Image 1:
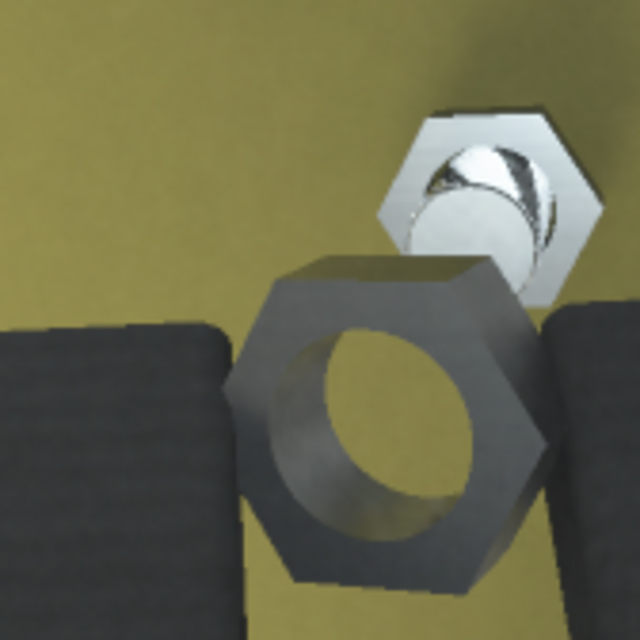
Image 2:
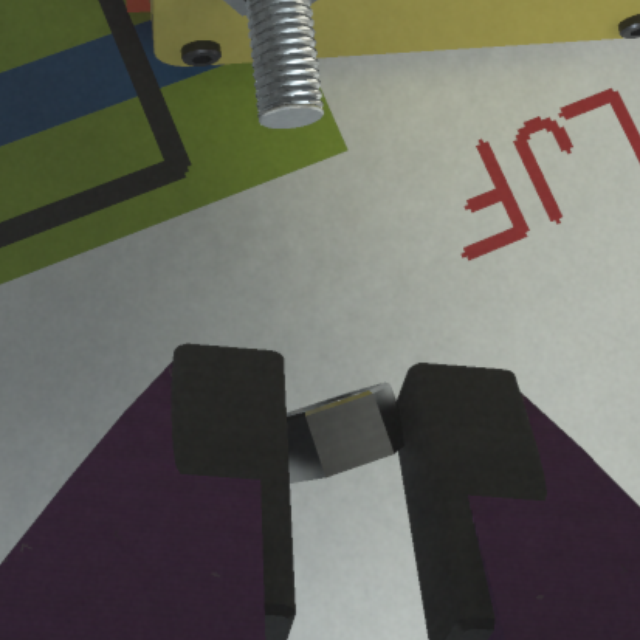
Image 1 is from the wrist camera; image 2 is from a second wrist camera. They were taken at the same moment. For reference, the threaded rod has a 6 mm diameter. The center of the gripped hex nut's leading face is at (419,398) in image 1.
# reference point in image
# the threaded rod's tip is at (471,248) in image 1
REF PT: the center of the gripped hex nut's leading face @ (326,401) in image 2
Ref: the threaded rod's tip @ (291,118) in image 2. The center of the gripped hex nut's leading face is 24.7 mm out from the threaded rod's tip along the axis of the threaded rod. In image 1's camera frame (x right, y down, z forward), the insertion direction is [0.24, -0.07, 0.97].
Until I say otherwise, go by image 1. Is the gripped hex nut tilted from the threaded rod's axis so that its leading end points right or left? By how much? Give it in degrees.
right, 13°
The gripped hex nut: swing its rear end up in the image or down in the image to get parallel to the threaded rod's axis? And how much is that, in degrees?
up, 1°
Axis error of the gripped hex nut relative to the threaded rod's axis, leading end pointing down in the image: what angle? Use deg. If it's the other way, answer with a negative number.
-1
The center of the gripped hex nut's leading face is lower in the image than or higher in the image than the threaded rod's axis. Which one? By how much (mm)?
lower, 1.2 mm
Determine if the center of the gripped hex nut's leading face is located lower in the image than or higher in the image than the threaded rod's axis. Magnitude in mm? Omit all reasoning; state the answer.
lower, 1.2 mm
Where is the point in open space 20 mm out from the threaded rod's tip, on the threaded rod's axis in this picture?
(432,334)
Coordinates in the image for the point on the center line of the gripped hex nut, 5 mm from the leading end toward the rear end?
(369,434)
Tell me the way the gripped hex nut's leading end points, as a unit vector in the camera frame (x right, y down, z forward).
[0.45, -0.09, 0.89]
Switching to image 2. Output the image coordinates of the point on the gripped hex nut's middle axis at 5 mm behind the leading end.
(346,461)
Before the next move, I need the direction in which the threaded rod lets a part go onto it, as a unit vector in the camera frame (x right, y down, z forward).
[-0.09, -0.98, 0.16]
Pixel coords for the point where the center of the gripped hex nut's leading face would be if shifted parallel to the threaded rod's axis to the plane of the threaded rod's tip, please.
(294,114)
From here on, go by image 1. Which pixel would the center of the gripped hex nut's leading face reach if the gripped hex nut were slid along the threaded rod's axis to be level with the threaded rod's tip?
(471,276)
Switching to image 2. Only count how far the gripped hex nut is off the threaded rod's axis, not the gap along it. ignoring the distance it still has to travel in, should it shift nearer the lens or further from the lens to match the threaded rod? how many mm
further from the lens, 1.2 mm
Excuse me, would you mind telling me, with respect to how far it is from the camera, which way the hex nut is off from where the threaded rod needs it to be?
Too near the camera
